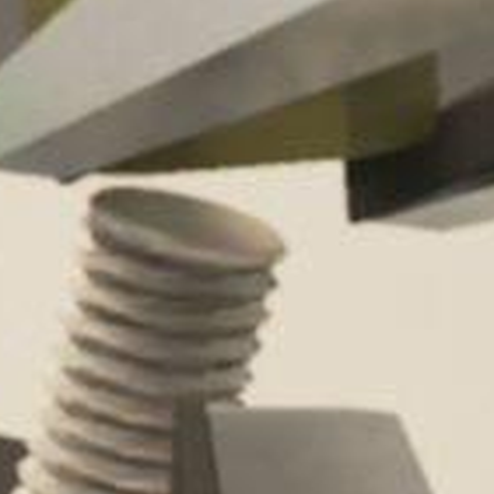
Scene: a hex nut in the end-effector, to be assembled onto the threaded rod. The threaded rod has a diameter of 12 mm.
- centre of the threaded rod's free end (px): [188, 217]
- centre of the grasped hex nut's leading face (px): [238, 156]
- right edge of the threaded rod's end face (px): [287, 242]
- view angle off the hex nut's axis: 86.1°
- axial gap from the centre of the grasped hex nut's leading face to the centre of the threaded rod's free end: 4.6 mm
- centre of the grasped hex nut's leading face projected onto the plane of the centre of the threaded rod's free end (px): [217, 235]
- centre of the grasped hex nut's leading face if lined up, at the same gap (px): [208, 139]
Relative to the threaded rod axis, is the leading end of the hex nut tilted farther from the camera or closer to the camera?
closer
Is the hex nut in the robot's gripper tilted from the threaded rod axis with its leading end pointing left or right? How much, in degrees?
19.0° right
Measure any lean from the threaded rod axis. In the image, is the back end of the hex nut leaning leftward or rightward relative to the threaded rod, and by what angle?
Leftward, 19.0°
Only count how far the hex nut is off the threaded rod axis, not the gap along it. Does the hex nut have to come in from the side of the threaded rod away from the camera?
No
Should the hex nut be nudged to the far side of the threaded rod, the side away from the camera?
Yes
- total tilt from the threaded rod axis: 20.5°
